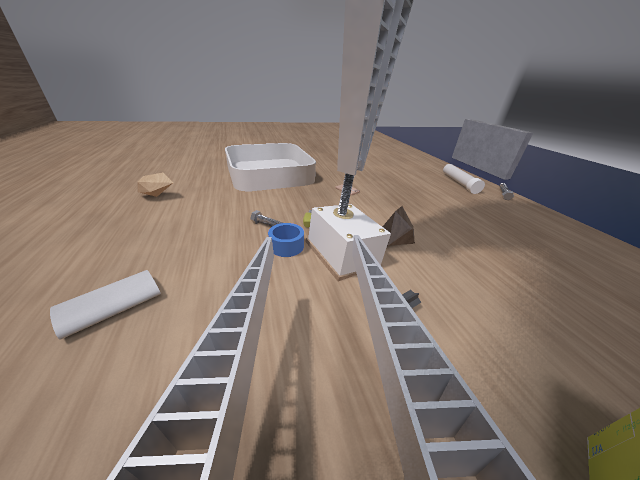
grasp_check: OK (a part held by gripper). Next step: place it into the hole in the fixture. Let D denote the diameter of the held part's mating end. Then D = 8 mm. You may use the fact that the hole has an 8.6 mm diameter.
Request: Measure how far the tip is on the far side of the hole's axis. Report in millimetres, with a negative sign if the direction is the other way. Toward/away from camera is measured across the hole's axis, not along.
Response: -8.0

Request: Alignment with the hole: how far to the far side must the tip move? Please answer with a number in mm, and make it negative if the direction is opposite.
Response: 8.0

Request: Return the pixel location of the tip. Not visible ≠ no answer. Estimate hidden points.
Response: (341, 213)

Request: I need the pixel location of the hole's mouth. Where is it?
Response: (343, 212)

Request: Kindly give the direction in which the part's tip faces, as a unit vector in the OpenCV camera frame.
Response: [-0.14, 0.85, 0.52]

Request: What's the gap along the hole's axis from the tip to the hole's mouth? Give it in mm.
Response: 2.0 mm

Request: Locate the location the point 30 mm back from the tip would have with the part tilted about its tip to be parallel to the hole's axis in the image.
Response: (348, 179)

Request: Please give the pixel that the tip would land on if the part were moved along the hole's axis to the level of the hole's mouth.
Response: (341, 215)

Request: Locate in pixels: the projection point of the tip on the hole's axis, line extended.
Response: (344, 210)
